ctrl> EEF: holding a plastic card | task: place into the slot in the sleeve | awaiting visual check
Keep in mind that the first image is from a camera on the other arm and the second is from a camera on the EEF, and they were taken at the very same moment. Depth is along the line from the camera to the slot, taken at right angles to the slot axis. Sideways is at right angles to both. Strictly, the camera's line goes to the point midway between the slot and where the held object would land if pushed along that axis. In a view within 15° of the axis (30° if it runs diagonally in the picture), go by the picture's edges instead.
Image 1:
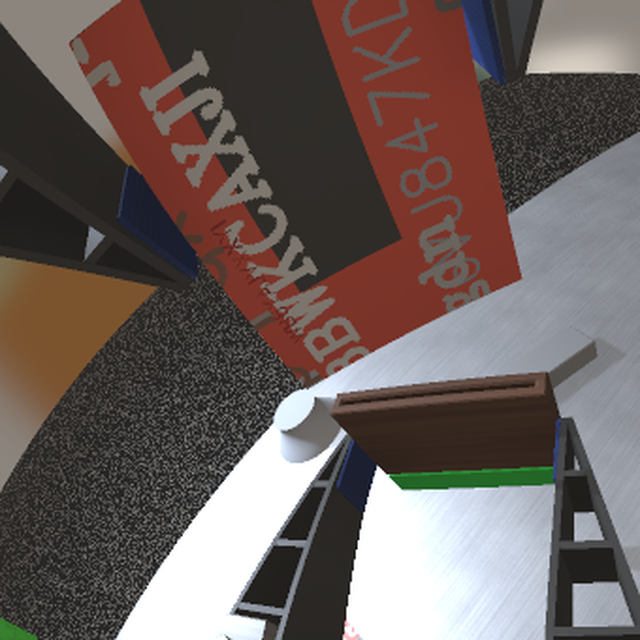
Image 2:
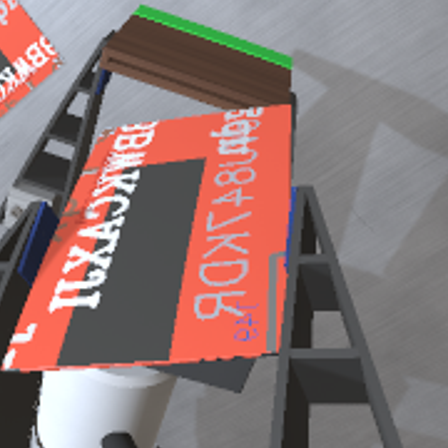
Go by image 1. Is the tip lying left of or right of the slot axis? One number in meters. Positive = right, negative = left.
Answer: +0.0037

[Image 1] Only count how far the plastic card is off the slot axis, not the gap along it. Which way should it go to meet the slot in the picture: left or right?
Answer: Left

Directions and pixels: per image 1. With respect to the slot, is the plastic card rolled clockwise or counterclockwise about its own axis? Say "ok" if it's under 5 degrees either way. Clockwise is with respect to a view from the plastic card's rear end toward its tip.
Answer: Counterclockwise

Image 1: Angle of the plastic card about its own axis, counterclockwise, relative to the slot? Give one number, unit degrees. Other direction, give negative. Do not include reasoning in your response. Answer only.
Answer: +29

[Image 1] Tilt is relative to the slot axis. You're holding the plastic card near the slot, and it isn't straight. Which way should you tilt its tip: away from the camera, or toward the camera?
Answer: toward

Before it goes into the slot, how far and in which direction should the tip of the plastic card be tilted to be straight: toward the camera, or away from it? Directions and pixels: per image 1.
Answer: 3° toward the camera

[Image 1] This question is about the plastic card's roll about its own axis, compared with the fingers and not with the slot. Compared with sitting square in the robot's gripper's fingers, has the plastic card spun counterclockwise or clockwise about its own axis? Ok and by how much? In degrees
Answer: Clockwise, 1 degree
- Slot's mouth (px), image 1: x=429, y=392
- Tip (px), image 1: x=411, y=330
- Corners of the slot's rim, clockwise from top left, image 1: x=345, y=400, x=530, y=381, x=530, y=385, x=343, y=404
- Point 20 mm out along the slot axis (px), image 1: x=397, y=339
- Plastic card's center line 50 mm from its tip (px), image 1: x=313, y=129
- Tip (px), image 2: x=194, y=117
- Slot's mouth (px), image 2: x=192, y=88
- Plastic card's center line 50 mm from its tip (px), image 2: x=164, y=231
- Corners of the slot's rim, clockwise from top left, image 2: x=113, y=59, x=273, y=114, x=272, y=118, x=112, y=63
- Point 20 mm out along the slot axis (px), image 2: x=181, y=116
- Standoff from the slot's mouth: 0.0205 m
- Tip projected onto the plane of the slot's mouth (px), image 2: x=204, y=88
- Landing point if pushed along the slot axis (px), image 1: x=442, y=386
